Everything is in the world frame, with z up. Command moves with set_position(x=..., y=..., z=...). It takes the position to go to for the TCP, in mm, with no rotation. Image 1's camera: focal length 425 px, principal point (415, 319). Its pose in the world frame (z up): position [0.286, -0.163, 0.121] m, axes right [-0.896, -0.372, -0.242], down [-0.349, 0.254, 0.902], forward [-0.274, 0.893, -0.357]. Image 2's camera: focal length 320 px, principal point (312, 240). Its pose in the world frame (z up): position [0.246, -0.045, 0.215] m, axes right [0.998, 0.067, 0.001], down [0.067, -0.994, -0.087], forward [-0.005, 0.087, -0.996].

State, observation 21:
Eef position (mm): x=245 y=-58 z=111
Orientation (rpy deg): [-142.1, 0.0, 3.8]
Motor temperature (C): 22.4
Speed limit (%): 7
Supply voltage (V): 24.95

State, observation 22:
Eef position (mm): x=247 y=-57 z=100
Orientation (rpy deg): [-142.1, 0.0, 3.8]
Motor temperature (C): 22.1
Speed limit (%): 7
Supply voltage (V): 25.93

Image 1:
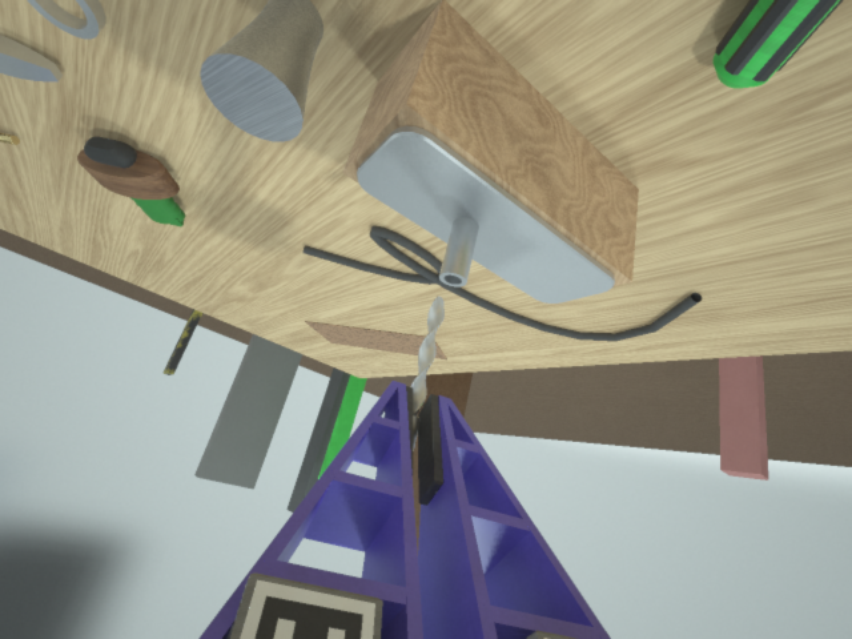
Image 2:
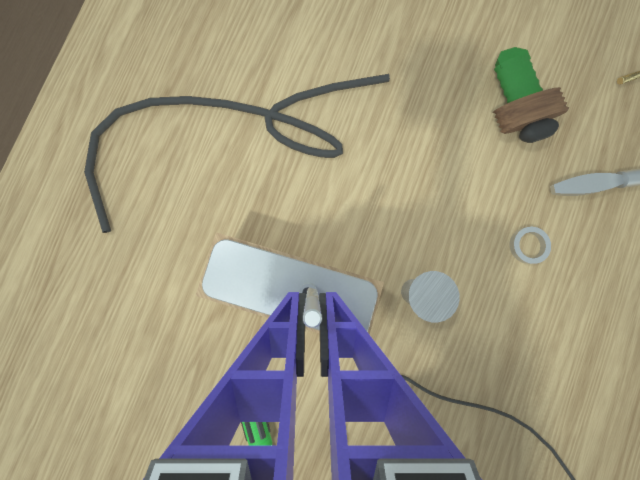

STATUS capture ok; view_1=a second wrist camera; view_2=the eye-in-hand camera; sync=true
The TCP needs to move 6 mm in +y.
set_position(x=247, y=-51, z=100)
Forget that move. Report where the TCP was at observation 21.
x=245 y=-58 z=111
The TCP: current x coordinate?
247
